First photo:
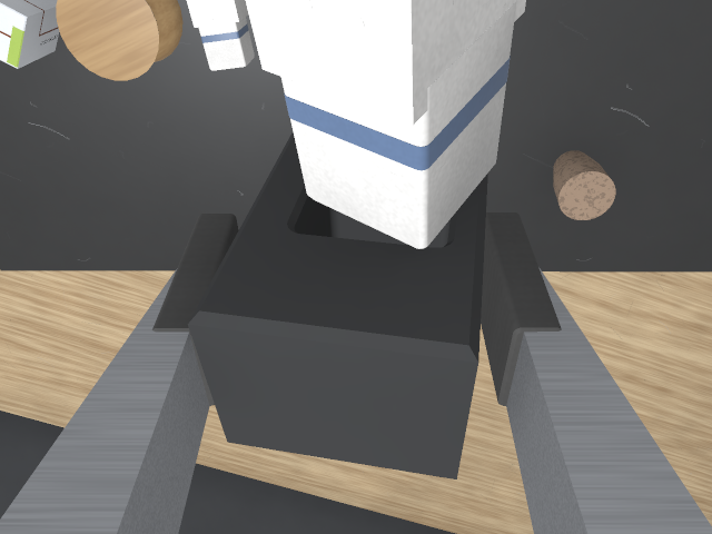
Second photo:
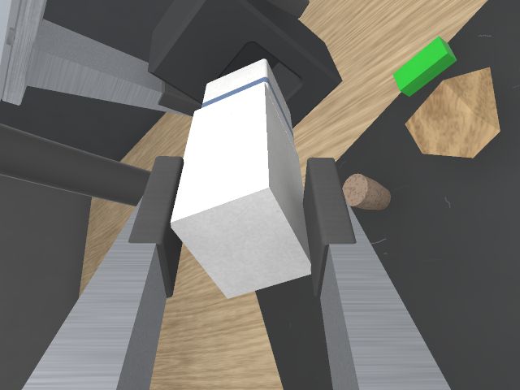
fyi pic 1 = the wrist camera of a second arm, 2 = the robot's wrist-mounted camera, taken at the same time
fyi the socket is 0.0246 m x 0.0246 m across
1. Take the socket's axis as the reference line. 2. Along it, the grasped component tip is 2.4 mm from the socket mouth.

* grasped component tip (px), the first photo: (401, 181)
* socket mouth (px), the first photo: (380, 191)
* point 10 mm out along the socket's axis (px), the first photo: (380, 138)
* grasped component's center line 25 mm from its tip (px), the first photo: (396, 42)
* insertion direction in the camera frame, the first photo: [0.02, 0.73, 0.68]
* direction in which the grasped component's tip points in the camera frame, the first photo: [0.09, 0.61, 0.78]
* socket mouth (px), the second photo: (255, 87)
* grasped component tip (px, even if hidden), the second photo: (249, 98)
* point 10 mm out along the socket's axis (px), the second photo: (258, 103)
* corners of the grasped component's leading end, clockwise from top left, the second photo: (207, 83), (265, 58), (288, 112), (235, 133)
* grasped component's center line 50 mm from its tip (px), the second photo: (247, 180)
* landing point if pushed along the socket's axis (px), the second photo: (248, 94)
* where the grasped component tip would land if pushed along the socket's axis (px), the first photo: (401, 193)

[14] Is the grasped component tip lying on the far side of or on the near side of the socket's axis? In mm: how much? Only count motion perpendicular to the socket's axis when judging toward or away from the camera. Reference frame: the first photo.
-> near side, 1 mm

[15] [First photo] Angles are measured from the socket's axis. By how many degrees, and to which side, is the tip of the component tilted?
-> 3° to the right

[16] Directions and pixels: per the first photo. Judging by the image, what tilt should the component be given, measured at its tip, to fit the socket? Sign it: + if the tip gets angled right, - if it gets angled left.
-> -3°

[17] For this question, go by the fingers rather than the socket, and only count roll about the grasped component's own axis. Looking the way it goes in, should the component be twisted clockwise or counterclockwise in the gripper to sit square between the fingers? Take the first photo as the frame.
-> It should be twisted clockwise in the gripper.

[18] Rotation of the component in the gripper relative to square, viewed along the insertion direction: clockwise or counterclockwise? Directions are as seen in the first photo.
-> Counterclockwise

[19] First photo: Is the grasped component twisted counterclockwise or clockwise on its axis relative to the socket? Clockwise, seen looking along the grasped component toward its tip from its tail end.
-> clockwise

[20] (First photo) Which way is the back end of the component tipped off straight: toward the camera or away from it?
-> The back end is tipped toward the camera.

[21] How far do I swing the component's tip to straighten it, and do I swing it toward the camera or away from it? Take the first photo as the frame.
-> 9°, toward the camera
